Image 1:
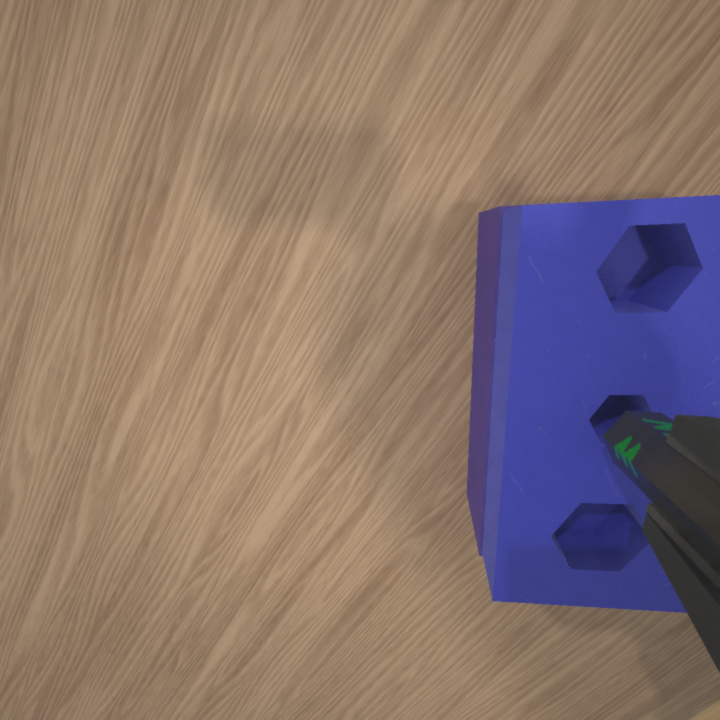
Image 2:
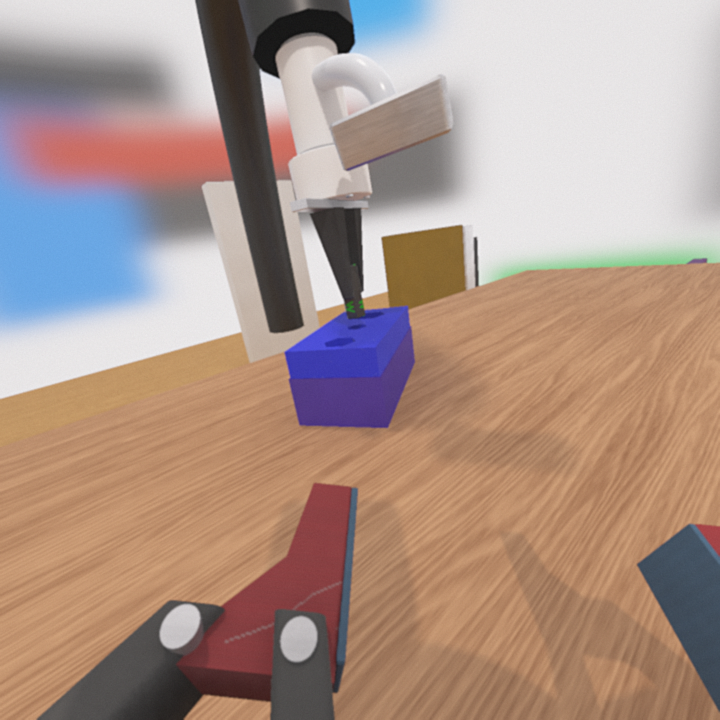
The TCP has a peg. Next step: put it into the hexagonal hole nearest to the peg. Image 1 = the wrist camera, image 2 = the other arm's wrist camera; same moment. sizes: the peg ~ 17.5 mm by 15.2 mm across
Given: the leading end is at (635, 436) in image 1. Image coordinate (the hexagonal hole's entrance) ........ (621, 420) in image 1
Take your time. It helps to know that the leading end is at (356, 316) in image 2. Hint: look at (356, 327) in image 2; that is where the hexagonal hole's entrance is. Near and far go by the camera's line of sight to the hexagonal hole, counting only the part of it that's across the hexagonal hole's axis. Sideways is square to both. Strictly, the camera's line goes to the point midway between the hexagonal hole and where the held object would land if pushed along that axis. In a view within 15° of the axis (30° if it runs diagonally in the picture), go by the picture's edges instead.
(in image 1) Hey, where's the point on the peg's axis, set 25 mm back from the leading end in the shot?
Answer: (706, 494)
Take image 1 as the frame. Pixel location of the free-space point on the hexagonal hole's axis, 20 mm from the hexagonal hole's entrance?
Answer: (664, 458)
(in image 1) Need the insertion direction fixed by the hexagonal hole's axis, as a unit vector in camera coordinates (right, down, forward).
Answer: [0.11, -0.32, 0.94]
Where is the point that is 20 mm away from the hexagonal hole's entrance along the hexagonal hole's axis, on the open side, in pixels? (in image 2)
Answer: (353, 303)
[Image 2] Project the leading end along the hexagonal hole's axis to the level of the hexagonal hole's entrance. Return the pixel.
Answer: (357, 326)
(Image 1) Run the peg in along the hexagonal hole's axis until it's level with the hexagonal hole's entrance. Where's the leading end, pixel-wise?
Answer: (618, 421)
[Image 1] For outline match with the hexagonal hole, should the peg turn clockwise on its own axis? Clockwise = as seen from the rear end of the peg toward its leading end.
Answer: no
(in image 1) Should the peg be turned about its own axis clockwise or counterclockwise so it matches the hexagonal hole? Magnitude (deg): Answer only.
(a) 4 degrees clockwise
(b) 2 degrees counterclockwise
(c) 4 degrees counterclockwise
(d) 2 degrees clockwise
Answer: c
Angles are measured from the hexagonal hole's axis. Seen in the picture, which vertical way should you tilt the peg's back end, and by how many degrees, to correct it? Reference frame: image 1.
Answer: Down, 3°
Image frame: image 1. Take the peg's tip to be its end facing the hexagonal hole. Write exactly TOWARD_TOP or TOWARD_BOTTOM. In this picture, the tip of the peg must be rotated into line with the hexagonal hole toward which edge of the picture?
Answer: TOWARD_TOP
